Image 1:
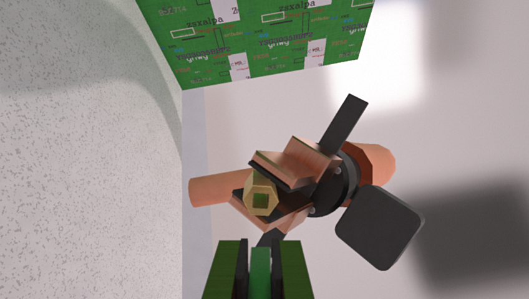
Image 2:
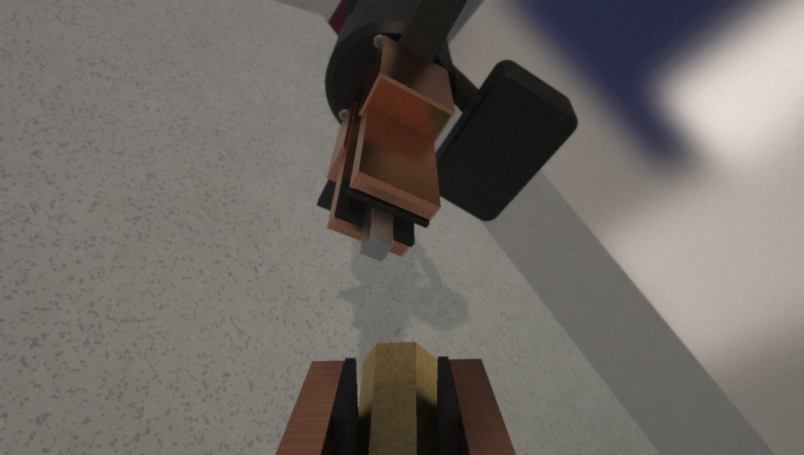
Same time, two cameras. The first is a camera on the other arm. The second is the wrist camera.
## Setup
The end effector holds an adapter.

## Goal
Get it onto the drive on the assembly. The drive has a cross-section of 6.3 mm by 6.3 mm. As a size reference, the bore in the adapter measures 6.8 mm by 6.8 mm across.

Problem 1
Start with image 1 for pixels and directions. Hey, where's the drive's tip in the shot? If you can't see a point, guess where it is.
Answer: (260, 255)
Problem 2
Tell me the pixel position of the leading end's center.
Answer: (260, 201)
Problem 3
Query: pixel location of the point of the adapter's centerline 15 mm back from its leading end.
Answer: (260, 188)
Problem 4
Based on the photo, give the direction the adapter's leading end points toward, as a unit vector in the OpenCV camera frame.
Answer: [0.03, 0.21, -0.98]
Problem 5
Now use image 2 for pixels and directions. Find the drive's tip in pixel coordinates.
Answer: (376, 249)
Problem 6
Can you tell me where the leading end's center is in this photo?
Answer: (400, 359)
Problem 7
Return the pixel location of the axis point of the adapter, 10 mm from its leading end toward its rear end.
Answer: (398, 408)
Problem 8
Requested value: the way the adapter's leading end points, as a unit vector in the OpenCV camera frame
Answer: [0.02, -0.68, 0.73]
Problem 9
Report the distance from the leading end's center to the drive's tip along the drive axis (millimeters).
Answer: 27.9
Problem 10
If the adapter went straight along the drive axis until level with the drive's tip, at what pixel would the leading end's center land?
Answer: (401, 260)
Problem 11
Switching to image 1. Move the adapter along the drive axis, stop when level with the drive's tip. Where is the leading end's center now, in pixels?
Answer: (259, 235)
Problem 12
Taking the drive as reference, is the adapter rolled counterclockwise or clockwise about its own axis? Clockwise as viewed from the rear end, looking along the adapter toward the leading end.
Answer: counterclockwise
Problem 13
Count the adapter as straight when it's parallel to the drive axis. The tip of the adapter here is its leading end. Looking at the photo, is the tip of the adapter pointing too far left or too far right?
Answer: It's pointing too far right.
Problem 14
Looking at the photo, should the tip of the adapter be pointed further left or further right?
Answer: It should be pointed further left.
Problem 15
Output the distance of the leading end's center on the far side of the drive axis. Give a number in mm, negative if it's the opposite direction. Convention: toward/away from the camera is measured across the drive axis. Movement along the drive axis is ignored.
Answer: -7.2
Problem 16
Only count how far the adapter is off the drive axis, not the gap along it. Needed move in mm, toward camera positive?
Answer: -7.2 mm
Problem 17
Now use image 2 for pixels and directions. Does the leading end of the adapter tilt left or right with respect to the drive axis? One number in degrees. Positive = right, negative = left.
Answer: +1
